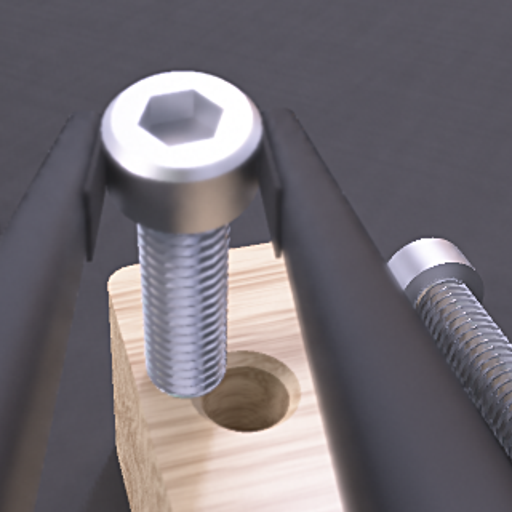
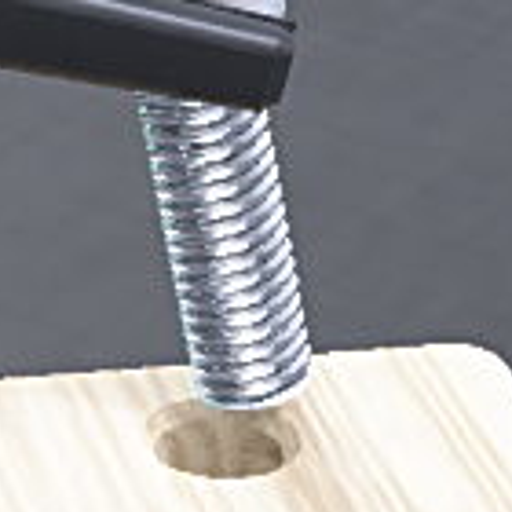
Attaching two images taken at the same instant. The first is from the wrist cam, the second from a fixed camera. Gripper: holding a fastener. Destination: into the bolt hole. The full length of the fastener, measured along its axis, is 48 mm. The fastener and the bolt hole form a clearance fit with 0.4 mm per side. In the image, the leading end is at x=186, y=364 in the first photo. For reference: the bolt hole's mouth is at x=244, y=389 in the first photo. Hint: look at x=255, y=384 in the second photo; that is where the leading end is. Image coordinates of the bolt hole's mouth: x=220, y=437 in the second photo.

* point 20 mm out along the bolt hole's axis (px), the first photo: x=246, y=271
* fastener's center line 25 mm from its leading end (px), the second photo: x=210, y=153
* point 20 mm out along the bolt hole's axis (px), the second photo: x=235, y=249
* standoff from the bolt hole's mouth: 1.5 mm
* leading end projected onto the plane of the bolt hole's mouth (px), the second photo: x=254, y=397
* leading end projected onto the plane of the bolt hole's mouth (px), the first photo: x=186, y=372
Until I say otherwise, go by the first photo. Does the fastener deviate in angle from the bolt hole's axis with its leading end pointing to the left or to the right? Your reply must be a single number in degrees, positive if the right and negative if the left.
0
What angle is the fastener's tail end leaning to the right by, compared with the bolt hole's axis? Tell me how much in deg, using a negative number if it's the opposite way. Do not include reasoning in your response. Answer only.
0
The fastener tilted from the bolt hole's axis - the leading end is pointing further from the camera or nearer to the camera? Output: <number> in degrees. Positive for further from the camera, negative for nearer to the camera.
+14
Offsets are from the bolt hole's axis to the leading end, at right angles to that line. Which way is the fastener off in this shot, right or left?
It's off to the left.
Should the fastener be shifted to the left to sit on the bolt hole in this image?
No
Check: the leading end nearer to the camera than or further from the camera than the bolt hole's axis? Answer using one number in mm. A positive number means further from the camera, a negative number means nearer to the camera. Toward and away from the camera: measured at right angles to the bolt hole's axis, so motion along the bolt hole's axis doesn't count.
+3.3
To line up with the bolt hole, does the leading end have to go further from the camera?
no
